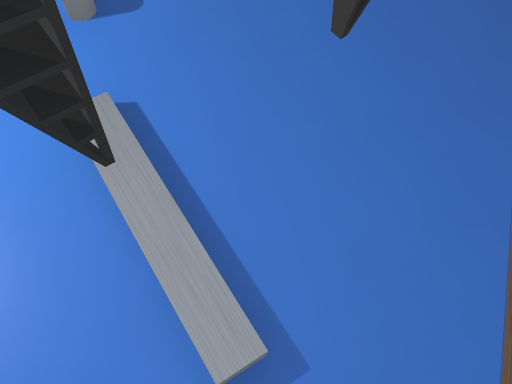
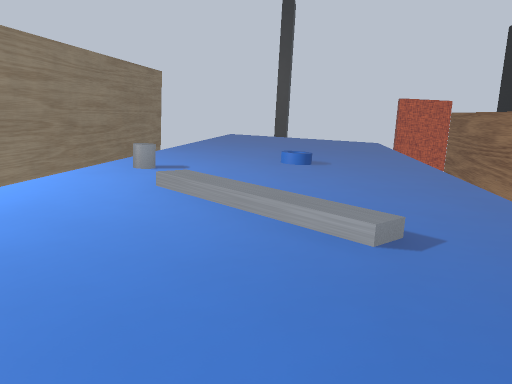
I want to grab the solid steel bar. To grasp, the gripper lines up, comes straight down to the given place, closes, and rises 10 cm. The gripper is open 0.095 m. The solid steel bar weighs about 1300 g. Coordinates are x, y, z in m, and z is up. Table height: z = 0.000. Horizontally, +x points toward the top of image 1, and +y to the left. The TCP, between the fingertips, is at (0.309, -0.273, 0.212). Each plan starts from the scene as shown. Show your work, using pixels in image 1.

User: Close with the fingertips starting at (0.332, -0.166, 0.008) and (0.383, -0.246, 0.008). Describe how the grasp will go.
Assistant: Open fingertips: (97, 248) and (206, 191)
Their height above the table: 0.008 m
Way in: clear.
The fingers overlap it by 0.008 m from their tips.
Width at the pads: 0.039 m
Once gripped, the pads press on it head-on.
Weight: about 1300 g
Center of mass: (154, 218), 0.003 m horizontally from the middle of where it's gripped
The pads can hold that.
Answer: It's held firmly, and lifts cleanly.

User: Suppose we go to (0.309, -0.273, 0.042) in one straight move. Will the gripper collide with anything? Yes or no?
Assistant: Path of the gripper's tip: (234, 89) to (237, 262)
Height above the table: 0.212 m to 0.042 m
Nothing is in the way.
Answer: No

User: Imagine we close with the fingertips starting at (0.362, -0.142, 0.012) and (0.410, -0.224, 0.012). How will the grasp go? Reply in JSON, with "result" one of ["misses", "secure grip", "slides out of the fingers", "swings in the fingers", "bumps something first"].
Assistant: Open fingertips: (72, 210) and (181, 160)
Their height above the table: 0.012 m
Way in: clear.
The fingers overlap it by 0.004 m from their tips.
Width at the pads: 0.040 m
Once gripped, the pads press on it head-on.
Weight: about 1300 g
Center of mass: (154, 218), 0.036 m horizontally from the middle of where it's gripped
That's more twist than the pads can resist.
Answer: {"result": "swings in the fingers"}
